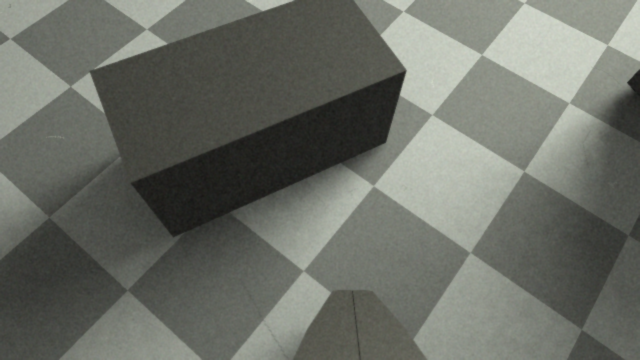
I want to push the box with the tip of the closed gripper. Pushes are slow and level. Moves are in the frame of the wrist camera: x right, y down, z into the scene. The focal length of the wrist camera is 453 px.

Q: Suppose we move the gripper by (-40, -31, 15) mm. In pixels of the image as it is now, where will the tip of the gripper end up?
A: (204, 172)

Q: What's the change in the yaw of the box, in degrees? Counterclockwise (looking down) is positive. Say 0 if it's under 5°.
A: -20
